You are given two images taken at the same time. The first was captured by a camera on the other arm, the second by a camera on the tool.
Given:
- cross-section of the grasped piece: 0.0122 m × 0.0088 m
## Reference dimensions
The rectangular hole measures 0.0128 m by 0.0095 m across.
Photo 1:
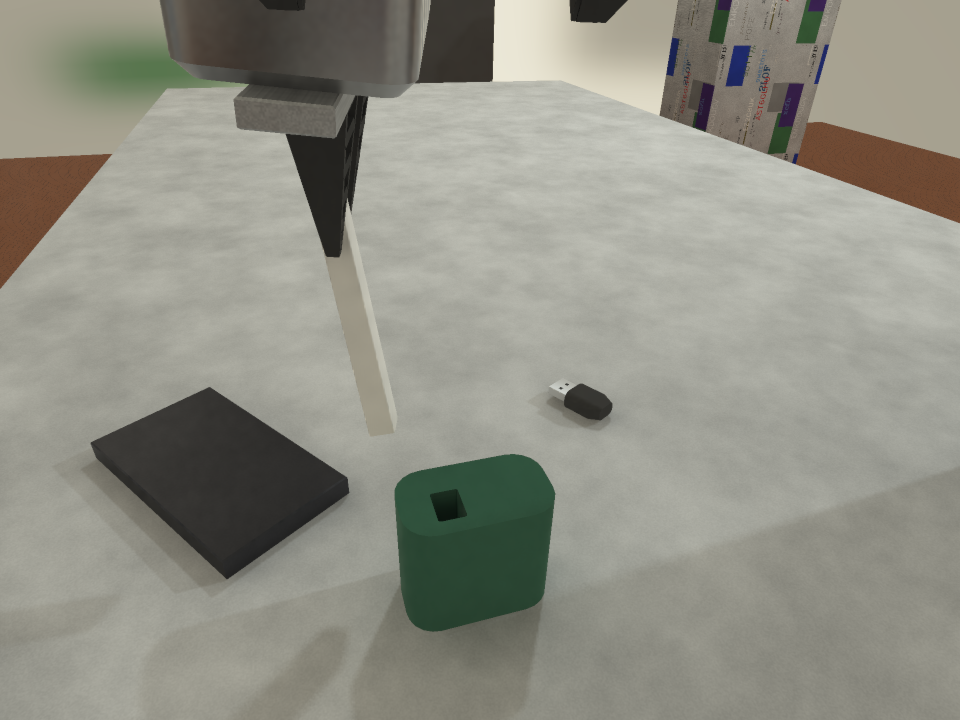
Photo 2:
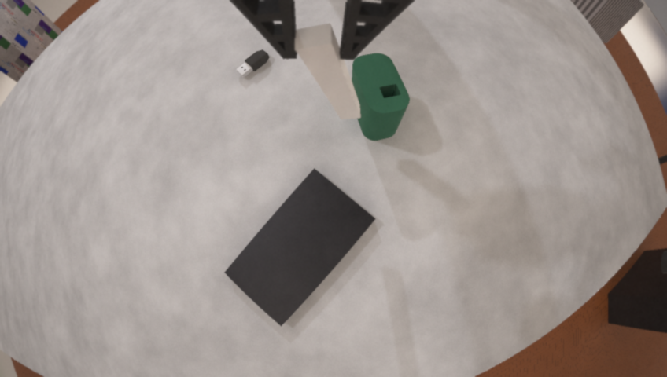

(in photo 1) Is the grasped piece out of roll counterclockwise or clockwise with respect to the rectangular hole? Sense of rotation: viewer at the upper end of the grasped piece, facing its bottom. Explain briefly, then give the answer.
Across its bottom, its midline runs from [371, 428] to [396, 424]
Matched to the rectangular hole, that would run from [371, 430] to [396, 423]
So it's rolled about 14° clockwise
Final answer: clockwise
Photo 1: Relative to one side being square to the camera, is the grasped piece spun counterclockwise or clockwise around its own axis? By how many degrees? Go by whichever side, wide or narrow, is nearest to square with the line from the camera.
12 degrees clockwise
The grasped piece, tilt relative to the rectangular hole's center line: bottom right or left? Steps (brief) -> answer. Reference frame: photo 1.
Bottom at [383, 426]
50 mm back along its center line: [351, 289]
If it were straight, that would be at [373, 297]
The difference has a component of 24.5 px left
At about 3.22 px/mm, that's 24.5 / 3.22 = 7.6 mm
Its upper end leans asin(7.6 / 50) = 9° that way, so its bottom points right
Final answer: right
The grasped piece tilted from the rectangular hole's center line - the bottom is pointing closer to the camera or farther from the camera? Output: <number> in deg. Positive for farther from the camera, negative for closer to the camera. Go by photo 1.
-12
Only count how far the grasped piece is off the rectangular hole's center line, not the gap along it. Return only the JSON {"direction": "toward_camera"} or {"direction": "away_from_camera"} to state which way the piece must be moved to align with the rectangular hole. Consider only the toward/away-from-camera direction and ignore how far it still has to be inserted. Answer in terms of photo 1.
{"direction": "toward_camera"}
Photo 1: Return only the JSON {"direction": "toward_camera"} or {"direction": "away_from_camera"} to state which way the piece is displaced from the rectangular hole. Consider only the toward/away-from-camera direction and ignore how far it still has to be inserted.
{"direction": "away_from_camera"}
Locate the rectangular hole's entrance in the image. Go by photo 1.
[448, 504]
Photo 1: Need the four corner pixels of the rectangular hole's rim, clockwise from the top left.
[429, 494], [457, 488], [467, 516], [438, 522]
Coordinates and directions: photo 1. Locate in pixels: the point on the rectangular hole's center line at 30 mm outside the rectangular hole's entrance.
[447, 431]
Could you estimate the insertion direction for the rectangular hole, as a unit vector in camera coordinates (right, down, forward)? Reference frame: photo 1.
[-0.02, 0.85, 0.52]
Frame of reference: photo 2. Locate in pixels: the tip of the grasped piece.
[350, 111]
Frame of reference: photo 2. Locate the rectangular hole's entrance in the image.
[390, 90]
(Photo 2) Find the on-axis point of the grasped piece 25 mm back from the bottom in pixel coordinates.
[342, 96]
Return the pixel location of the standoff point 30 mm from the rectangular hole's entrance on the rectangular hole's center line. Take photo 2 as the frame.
[398, 63]
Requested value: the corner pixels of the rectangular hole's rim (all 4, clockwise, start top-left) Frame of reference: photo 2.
[379, 87], [396, 83], [401, 94], [383, 98]
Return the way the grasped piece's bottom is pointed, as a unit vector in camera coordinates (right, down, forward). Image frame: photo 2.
[0.21, 0.04, 0.98]
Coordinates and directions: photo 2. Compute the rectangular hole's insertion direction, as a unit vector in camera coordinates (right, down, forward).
[0.03, 0.22, 0.98]
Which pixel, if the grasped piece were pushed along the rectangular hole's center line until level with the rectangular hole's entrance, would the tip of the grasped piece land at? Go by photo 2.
[349, 119]
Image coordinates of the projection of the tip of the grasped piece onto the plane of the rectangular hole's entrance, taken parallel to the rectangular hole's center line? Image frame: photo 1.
[385, 448]
